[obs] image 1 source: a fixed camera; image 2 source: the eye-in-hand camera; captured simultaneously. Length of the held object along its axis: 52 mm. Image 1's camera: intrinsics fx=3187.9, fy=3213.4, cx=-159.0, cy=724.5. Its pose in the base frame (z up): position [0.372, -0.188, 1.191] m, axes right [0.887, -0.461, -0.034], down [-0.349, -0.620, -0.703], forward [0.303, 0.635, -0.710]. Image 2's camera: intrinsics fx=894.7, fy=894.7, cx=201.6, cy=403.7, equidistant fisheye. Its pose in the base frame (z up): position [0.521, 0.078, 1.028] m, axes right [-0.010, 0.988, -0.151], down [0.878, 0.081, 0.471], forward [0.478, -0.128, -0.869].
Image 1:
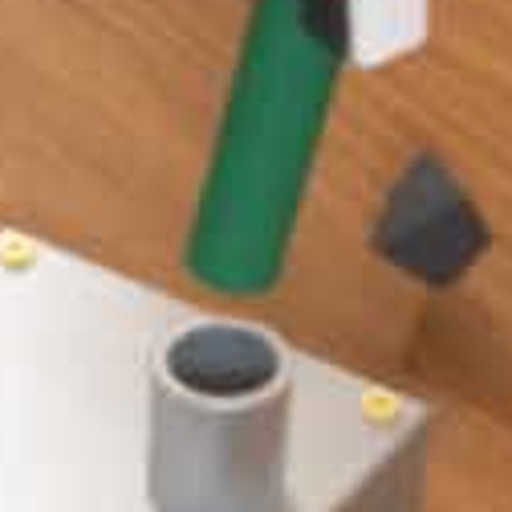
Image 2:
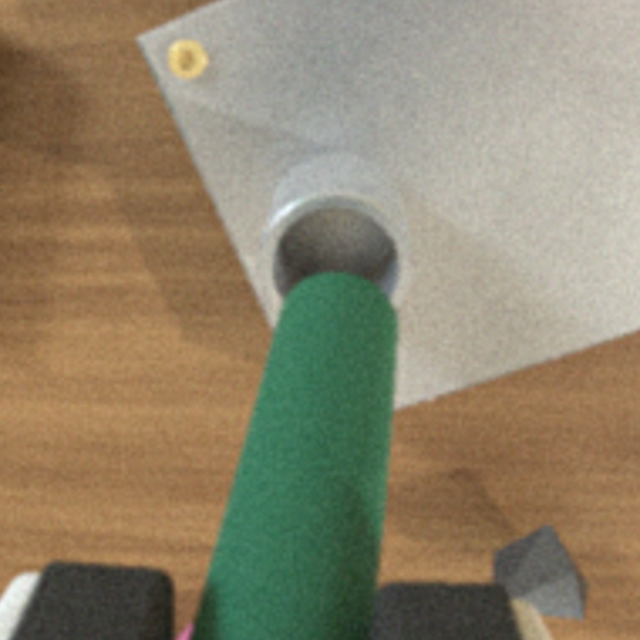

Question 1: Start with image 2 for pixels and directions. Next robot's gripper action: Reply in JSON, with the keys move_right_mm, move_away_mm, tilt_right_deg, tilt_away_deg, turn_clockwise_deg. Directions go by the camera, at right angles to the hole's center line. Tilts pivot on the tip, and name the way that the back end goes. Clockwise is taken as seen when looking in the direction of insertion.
{"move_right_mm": -0.6, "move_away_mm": -0.7, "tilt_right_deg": 4, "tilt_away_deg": -10, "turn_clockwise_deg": 0}
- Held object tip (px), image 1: (230, 270)
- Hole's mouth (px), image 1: (222, 360)
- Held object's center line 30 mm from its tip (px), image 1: (288, 65)
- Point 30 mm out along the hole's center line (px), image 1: (235, 166)
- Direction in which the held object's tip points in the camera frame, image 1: [-0.15, 0.71, 0.69]
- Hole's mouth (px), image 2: (335, 269)
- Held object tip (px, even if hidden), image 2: (339, 320)
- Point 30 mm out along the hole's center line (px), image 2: (330, 387)
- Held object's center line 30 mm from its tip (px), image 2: (301, 534)
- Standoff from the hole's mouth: 13.7 mm
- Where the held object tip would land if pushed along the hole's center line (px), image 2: (340, 275)
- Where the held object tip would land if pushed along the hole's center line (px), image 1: (224, 356)
